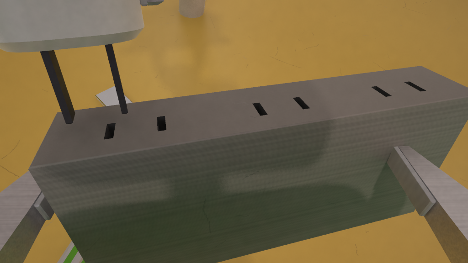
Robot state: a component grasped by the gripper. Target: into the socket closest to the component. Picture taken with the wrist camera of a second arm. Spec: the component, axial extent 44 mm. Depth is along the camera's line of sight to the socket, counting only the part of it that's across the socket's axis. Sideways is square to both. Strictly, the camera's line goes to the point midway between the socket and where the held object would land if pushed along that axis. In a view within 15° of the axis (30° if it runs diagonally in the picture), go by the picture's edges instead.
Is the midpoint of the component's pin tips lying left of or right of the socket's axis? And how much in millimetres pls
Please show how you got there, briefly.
Tip at (98, 114), socket at (136, 126)
Gap along the axis ≈ 2.5 mm
Pushed straight in, it lands at (101, 122)
Its miss has a component of 31.9 px left
Scale that way ≈ 4.14 px/mm
Offset = 31.9 / 4.14 = 7.7 mm
So: left, 7.7 mm

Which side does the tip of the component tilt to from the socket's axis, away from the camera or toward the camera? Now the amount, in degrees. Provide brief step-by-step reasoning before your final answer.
Tip at (98, 114)
20 mm back along its center line: (74, 33)
If it were straight, that would be at (71, 35)
The difference has a component of 3.3 px away from the camera
At about 1.17 px/mm, that's 3.3 / 1.17 = 2.8 mm
Its rear end leans asin(2.8 / 20) = 8° that way, so its tip points toward the camera
So: toward, 8°

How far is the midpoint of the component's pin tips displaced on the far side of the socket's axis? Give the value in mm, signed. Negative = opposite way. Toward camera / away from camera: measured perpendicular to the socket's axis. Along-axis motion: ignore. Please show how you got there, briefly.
Tip at (98, 114), socket at (136, 126)
Gap along the axis ≈ 2.5 mm
Pushed straight in, it lands at (101, 122)
Its miss has a component of 12.6 px away from the camera
Scale that way ≈ 1.99 px/mm
Offset = 12.6 / 1.99 = 6.3 mm
So: 6.3

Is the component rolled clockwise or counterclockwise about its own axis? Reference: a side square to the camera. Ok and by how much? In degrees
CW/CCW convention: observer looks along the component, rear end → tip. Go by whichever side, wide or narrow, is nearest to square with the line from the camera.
clockwise, 6°

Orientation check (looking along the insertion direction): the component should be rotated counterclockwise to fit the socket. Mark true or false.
False

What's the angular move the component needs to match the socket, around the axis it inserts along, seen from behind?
8 degrees clockwise
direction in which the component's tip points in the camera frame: [0.04, 0.89, 0.46]
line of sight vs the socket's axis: 58°
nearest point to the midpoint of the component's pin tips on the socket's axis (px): (134, 118)
